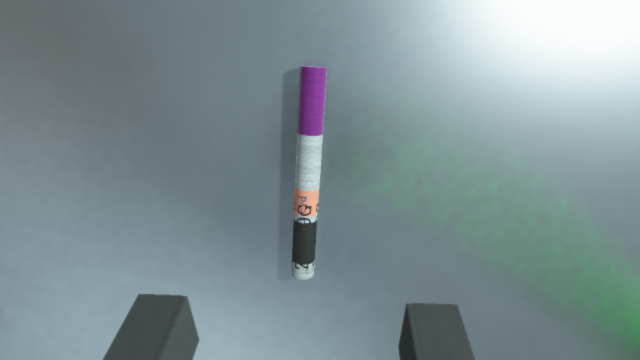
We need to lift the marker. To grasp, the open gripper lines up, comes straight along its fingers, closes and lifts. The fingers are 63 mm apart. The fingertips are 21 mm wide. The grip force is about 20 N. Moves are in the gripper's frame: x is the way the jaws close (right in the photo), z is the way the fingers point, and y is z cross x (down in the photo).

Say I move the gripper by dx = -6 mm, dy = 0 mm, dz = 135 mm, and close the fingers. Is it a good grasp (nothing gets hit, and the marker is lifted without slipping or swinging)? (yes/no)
no

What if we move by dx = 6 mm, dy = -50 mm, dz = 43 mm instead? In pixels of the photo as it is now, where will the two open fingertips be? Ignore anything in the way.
(227, 108) and (421, 111)

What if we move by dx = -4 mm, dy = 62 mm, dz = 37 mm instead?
(233, 336) and (367, 341)

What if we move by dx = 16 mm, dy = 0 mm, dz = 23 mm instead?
(258, 265) and (438, 271)

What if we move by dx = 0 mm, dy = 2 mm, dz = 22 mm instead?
(214, 271) and (392, 276)

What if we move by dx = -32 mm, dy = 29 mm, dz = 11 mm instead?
(131, 340) and (299, 347)

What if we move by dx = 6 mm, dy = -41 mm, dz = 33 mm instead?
(222, 146) and (421, 150)
